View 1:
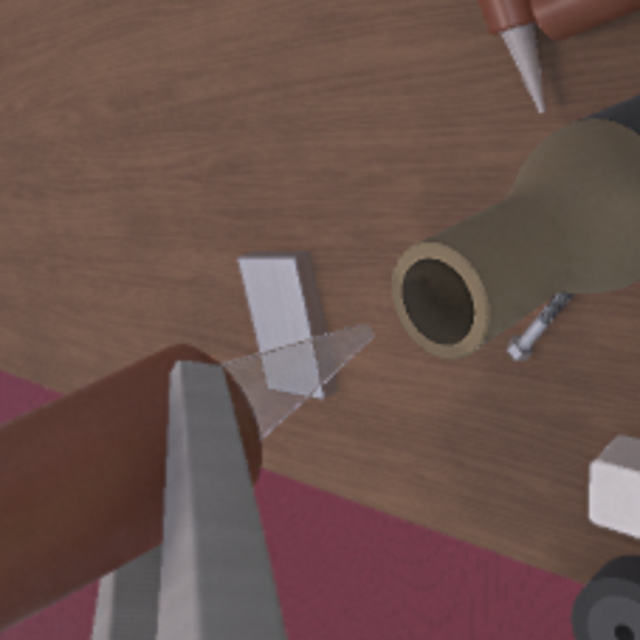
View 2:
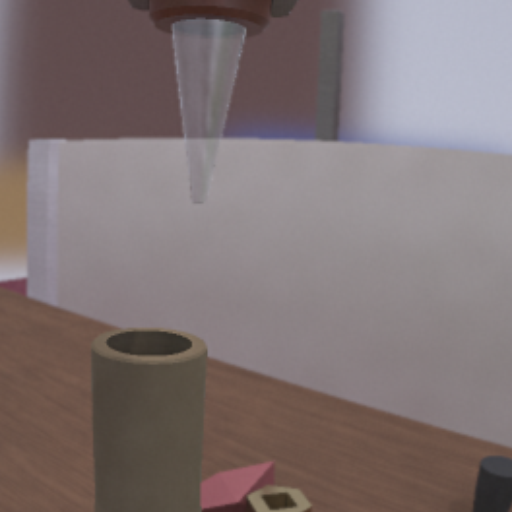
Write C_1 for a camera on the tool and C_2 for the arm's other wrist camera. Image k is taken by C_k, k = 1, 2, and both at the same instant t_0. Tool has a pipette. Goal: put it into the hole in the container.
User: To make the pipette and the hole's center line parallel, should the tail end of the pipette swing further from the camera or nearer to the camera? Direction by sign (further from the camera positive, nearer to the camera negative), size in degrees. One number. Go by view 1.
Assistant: 0
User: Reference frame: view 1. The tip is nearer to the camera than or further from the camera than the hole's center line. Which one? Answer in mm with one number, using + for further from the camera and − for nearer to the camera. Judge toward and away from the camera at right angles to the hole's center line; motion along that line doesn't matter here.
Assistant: -6.7
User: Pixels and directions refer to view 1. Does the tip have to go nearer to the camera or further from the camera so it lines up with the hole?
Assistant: Further
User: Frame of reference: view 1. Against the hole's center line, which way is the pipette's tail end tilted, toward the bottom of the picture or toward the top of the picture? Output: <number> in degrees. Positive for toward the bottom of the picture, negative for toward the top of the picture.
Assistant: 0
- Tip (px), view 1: (366, 331)
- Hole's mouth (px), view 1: (437, 302)
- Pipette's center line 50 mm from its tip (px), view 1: (22, 516)
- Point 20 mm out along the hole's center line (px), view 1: (350, 352)
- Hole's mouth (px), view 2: (149, 342)
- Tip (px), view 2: (199, 202)
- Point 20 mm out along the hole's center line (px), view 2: (153, 213)
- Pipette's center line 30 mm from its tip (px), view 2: (210, 3)
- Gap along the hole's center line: 22.0 mm
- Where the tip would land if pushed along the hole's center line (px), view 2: (192, 345)
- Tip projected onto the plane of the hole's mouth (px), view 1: (462, 277)
